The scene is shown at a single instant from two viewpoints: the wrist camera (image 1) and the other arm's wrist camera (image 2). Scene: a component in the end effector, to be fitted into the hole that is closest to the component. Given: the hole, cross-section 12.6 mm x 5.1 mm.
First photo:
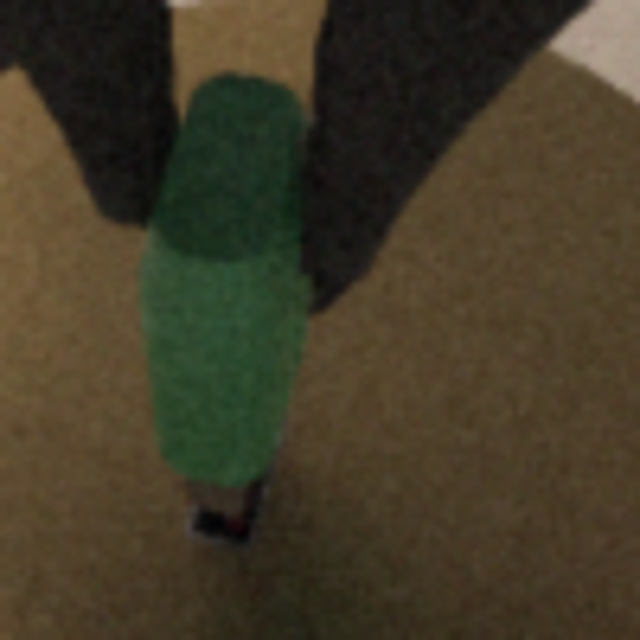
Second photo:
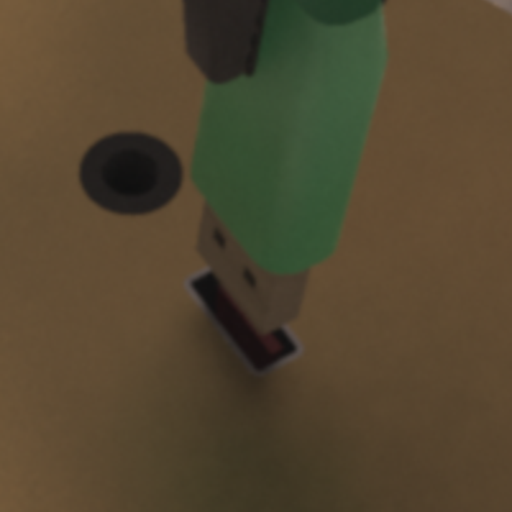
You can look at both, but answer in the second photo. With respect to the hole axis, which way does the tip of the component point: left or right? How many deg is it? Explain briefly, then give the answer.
Tip at [246, 283]
30 mm back along its center line: [290, 81]
If it were straight, that would be at [268, 91]
The difference has a component of 21.0 px right
At about 11.53 px/mm, that's 21.0 / 11.53 = 1.8 mm
Its top leans asin(1.8 / 30) = 3° that way, so its tip points left
Answer: left, 3°

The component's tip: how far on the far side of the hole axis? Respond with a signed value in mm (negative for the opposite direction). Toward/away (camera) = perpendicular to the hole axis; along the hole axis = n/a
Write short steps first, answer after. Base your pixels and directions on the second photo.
The second photo: tip at [246, 283], hole at [243, 316]
The first photo: tip at [232, 446], hole at [237, 472]
Let g be the gap along the axis, d the offset away from the second photo's camera, and s the offset to the right in the second photo
s ≈ -0.1 mm
In the second photo it looks 3.2 mm out along the axis: 0.55 g + 0.84 d = 3.2
In the first photo it looks 0.1 mm across the axis (right is positive): 0.9 d + 0.43 s = 0.1
Solving: g = 5.6 mm, d = 0.2 mm
Answer: 0.2

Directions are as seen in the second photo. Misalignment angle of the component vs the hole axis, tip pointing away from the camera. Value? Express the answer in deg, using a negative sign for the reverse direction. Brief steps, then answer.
Tip at [246, 283]
30 mm back along its center line: [290, 81]
If it were straight, that would be at [268, 91]
The difference has a component of 12.5 px away from the camera
At about 8.98 px/mm, that's 12.5 / 8.98 = 1.4 mm
Its top leans asin(1.4 / 30) = 3° that way, so its tip points towards the camera
Answer: -3
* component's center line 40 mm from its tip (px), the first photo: [230, 201]
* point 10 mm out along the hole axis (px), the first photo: [228, 426]
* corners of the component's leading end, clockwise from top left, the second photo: [193, 249], [231, 232], [299, 319], [261, 337]
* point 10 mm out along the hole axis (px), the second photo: [249, 259]
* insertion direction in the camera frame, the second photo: [-0.04, 0.55, 0.84]
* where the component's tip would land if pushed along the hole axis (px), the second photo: [242, 315]
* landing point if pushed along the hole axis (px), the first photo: [237, 471]
